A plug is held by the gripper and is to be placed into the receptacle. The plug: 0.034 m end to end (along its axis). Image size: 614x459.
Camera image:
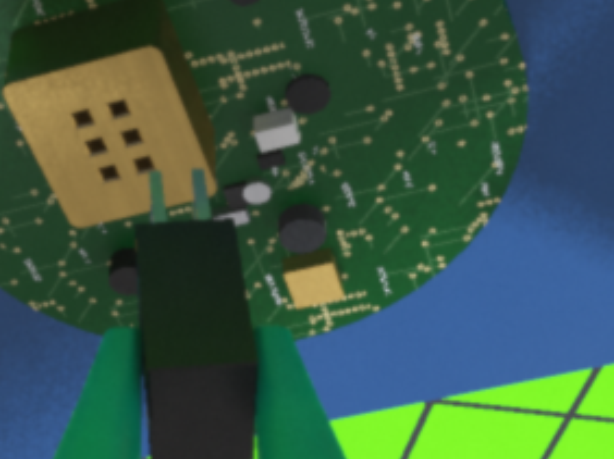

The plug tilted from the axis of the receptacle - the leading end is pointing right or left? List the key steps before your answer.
Leading end at x=176, y=207
30 mm back along its center line: x=199, y=391
If it were straight, that would be at x=177, y=397
The difference has a component of 21.7 px right
At about 9.44 px/mm, that's 21.7 / 9.44 = 2.3 mm
Its rear end leans asin(2.3 / 30) = 4° that way, so its leading end points left
=> Left
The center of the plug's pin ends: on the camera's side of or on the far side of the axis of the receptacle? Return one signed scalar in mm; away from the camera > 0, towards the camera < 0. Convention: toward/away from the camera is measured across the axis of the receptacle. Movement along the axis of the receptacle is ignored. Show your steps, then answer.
Leading end at x=176, y=207, receptacle at x=113, y=142
Gap along the axis ≈ 18.7 mm
Pushed straight in, it lands at x=176, y=111
Its miss has a component of 32.9 px towards the camera
Scale that way ≈ 5.83 px/mm
Offset = 32.9 / 5.83 = 5.6 mm
=> -5.6
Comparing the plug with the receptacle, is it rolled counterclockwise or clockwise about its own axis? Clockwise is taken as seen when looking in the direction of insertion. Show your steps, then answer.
Across its leading end, its midline runs from x=149, y=208 to x=203, y=205
Matched to the receptacle, that would run from x=151, y=214 to x=202, y=199
So it's rolled about 17° clockwise
=> Clockwise
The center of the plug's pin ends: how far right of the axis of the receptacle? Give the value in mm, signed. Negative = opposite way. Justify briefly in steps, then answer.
Leading end at x=176, y=207, receptacle at x=113, y=142
Gap along the axis ≈ 18.7 mm
Pushed straight in, it lands at x=176, y=111
Its miss has a component of 62.8 px right
Scale that way ≈ 7.49 px/mm
Offset = 62.8 / 7.49 = 8.4 mm
=> 8.4
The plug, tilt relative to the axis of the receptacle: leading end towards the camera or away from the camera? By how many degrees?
Away, 2 deg
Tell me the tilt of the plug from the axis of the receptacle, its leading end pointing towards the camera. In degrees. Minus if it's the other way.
-2
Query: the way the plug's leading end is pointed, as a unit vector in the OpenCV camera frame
[-0.07, -0.67, 0.74]
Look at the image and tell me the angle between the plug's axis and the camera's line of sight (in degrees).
41 deg
